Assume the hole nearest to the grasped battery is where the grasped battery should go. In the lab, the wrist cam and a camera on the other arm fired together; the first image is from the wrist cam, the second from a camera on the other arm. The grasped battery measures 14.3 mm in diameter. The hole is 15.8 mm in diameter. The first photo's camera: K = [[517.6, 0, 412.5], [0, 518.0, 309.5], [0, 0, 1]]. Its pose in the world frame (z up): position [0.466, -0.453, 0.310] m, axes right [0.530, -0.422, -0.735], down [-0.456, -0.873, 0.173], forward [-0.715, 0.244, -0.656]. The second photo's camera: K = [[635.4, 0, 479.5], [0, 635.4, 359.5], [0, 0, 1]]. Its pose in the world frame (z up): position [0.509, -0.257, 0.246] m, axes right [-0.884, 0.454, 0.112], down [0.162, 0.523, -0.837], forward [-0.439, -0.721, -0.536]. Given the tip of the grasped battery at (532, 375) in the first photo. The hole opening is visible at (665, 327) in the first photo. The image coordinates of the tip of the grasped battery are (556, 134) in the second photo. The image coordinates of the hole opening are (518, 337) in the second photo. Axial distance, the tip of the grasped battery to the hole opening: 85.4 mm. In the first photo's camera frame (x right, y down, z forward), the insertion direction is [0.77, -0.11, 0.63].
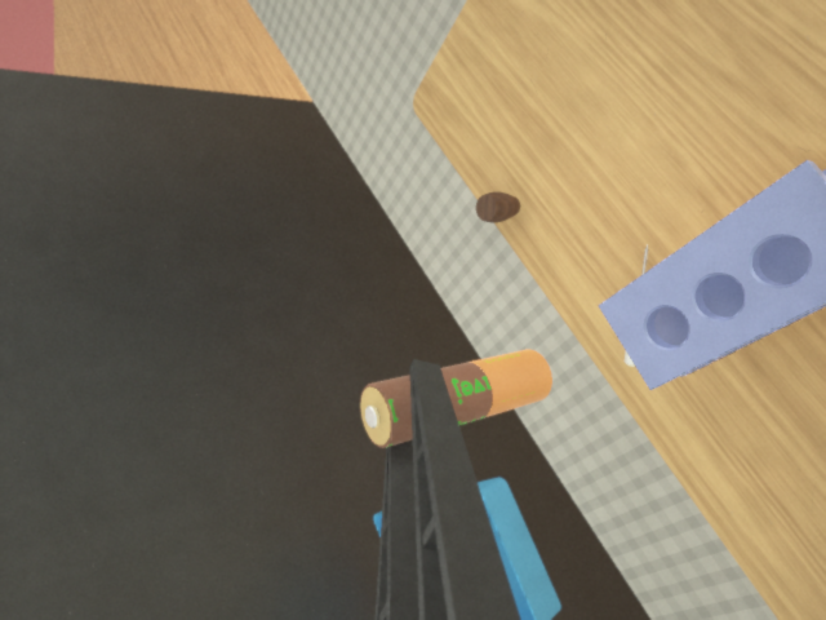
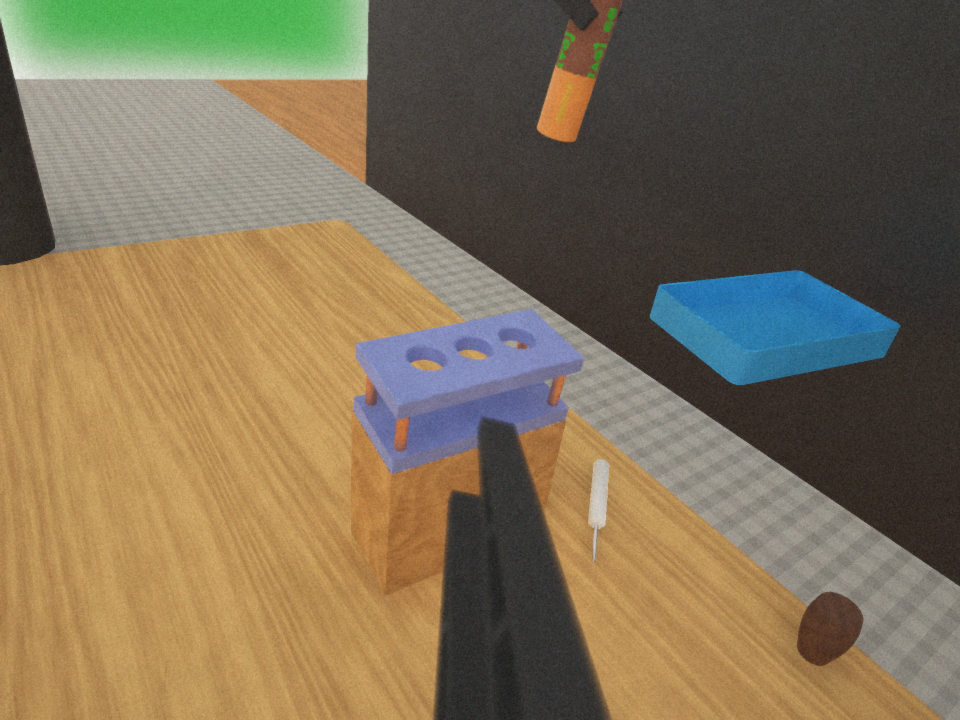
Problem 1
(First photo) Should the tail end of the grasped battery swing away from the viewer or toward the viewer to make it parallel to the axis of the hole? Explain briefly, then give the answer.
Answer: Tip at (532, 375)
50 mm back along its center line: (375, 416)
If it were straight, that would be at (387, 418)
The difference has a component of 11.8 px away from the viewer
At about 2.55 px/mm, that's 11.8 / 2.55 = 4.6 mm
Its tail end leans asin(4.6 / 50) = 5° that way, so its tip points toward the viewer
=> Toward
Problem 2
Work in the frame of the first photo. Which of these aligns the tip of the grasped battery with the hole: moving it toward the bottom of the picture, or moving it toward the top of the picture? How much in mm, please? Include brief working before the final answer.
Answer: Tip at (532, 375), hole at (665, 327)
Gap along the axis ≈ 85.4 mm
Pushed straight in, it lands at (673, 332)
Its miss has a component of 6.7 px toward the bottom of the picture
Scale that way ≈ 2.68 px/mm
Offset = 6.7 / 2.68 = 2.5 mm
=> 2.5 mm up
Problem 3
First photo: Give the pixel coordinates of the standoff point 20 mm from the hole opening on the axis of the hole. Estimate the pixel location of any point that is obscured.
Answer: (640, 335)
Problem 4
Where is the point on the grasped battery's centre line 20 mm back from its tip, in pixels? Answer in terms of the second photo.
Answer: (574, 75)
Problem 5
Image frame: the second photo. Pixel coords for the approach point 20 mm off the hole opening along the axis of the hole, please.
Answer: (527, 297)
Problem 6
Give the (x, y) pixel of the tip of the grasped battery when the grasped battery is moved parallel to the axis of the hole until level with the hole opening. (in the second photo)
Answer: (512, 333)
